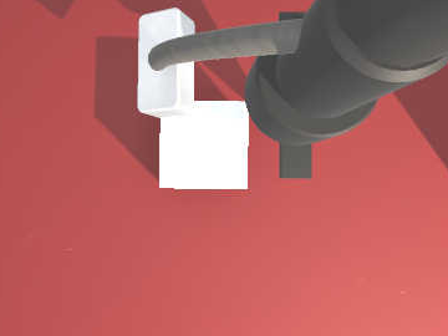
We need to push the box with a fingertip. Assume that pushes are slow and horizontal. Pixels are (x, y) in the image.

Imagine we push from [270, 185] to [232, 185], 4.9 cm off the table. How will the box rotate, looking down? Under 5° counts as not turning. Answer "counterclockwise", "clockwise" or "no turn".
clockwise
